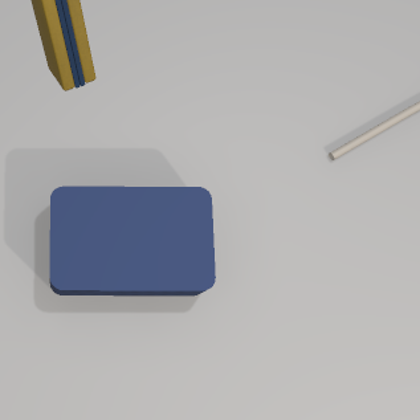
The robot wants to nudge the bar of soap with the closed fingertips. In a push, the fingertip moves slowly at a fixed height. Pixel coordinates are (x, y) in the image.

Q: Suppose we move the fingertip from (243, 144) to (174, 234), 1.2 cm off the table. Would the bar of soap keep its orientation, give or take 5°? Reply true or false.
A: false
